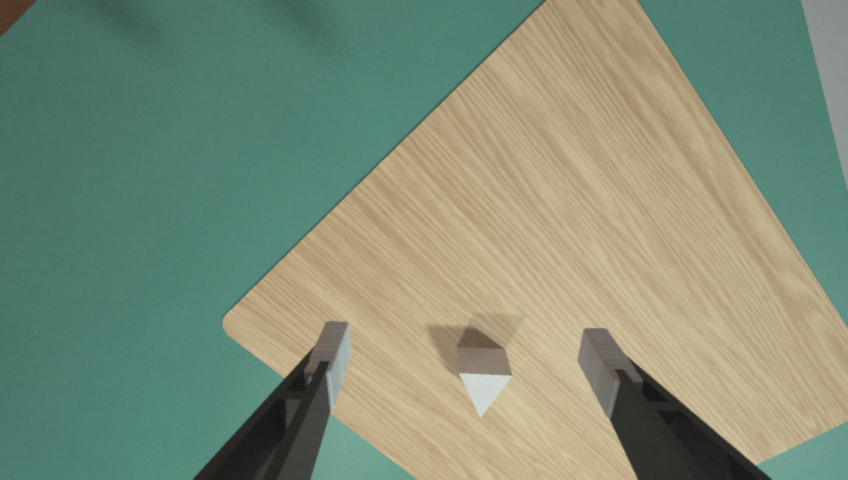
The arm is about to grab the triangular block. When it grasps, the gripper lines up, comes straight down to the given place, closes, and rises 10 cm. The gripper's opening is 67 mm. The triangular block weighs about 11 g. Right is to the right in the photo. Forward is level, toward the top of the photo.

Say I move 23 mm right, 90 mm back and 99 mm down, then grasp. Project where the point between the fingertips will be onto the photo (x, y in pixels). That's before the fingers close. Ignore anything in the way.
[484, 363]

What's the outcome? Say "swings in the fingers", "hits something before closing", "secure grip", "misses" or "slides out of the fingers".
secure grip

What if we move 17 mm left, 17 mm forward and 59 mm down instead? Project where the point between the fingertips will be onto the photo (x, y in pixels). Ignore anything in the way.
[415, 221]

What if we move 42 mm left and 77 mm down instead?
[367, 242]

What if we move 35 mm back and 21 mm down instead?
[456, 383]

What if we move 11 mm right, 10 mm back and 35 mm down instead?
[485, 307]

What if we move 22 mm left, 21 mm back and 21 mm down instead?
[399, 351]

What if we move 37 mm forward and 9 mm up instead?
[473, 234]

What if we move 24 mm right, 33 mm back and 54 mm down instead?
[506, 329]

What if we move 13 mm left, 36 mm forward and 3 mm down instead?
[421, 221]
